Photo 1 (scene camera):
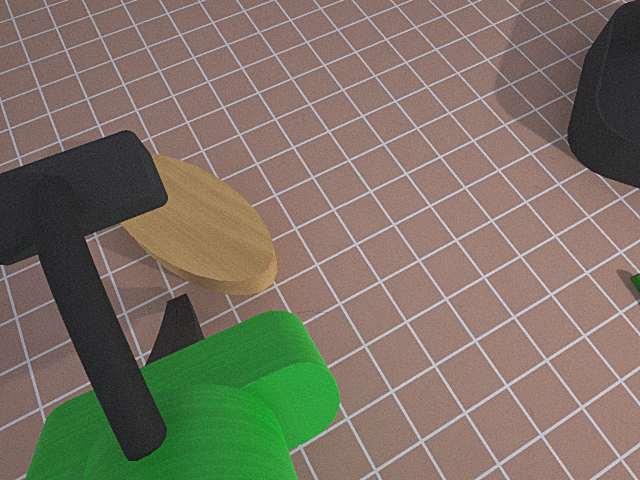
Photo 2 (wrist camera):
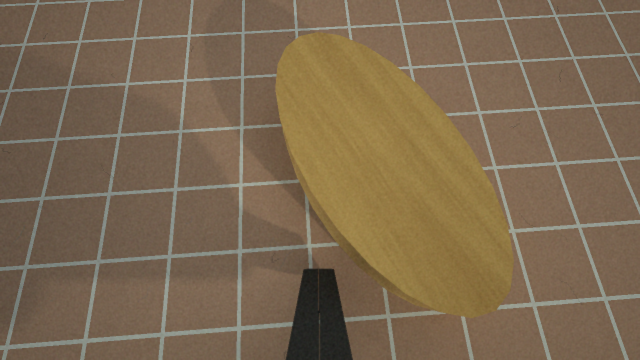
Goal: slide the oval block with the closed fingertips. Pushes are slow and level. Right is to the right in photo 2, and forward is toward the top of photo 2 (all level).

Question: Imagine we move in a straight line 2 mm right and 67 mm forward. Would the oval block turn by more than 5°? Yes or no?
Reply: Yes

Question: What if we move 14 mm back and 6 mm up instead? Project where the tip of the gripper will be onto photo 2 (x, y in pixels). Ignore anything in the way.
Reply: (318, 311)

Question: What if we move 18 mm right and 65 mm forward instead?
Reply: (354, 143)
